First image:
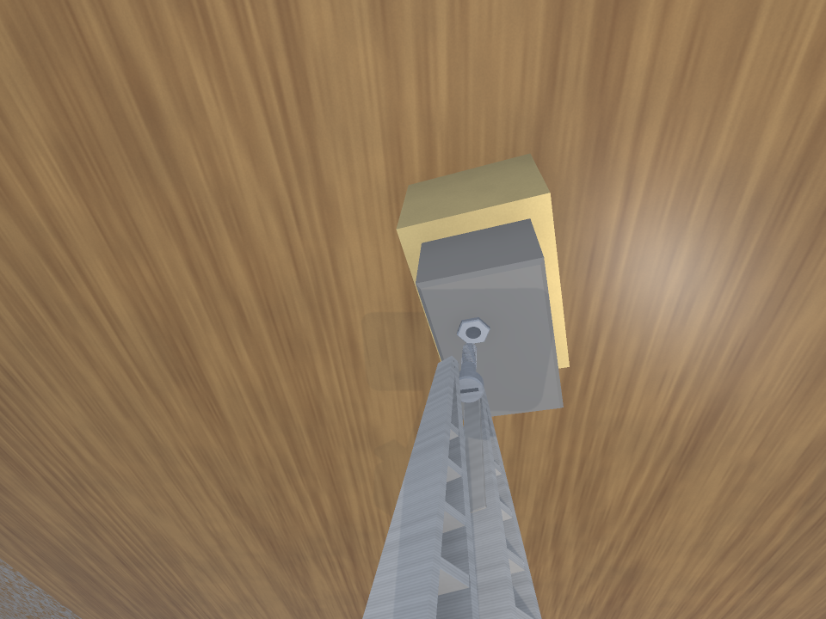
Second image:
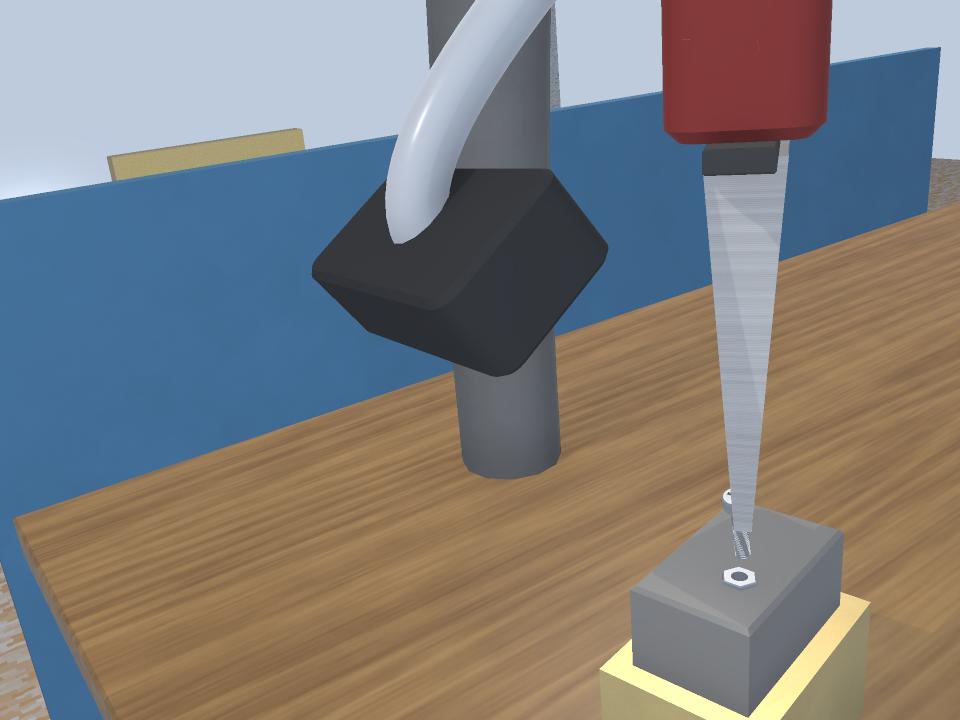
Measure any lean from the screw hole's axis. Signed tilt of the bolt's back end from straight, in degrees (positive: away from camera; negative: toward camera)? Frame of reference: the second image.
-11°
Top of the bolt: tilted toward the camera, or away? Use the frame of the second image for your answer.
Toward
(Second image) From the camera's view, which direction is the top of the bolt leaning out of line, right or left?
Left
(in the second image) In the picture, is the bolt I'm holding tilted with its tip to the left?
No
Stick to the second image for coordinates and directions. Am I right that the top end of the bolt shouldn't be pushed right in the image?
No
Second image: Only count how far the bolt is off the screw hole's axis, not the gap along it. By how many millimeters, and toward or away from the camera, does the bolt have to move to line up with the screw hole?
1.1 mm away from the camera.
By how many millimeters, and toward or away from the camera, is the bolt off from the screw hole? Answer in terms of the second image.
1.1 mm toward the camera.
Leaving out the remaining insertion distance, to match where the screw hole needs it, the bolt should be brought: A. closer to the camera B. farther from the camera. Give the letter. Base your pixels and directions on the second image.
B
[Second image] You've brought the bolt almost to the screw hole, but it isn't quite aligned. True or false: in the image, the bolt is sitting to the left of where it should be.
False
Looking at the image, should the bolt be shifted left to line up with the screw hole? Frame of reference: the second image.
Yes
